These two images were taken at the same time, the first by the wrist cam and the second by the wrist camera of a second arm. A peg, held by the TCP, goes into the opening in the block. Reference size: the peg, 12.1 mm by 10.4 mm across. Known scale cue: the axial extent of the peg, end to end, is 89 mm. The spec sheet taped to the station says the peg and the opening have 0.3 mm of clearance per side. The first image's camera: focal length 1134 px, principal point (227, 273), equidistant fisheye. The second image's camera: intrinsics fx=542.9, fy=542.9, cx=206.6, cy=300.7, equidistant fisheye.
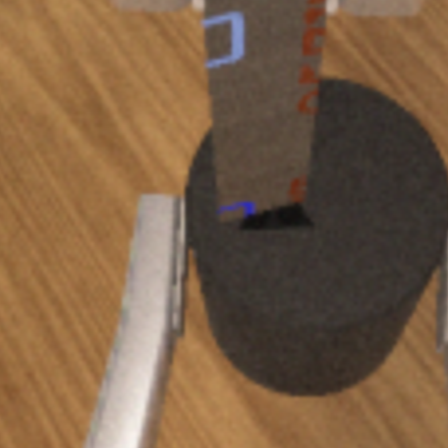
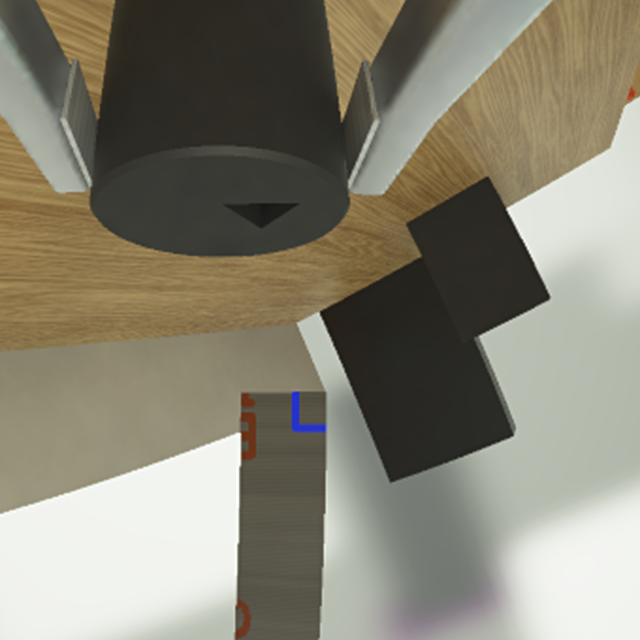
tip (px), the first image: (255, 188)
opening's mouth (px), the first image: (276, 207)
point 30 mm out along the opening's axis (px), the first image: (277, 139)
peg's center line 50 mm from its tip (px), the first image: (256, 11)
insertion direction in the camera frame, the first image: [0.03, 0.27, 0.96]
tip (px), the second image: (287, 394)
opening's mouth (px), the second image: (261, 212)
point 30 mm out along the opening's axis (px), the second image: (264, 389)
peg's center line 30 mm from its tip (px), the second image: (283, 597)
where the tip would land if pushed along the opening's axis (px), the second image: (282, 192)
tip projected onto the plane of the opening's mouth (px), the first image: (257, 253)

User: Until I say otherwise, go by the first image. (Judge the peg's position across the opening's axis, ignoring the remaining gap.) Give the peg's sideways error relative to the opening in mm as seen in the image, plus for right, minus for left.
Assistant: -3.1 mm

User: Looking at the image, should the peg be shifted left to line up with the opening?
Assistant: No

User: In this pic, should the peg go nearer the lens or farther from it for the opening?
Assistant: Farther

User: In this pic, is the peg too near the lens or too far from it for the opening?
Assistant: Too near

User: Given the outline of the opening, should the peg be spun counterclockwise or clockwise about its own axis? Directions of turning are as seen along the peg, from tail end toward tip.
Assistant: clockwise
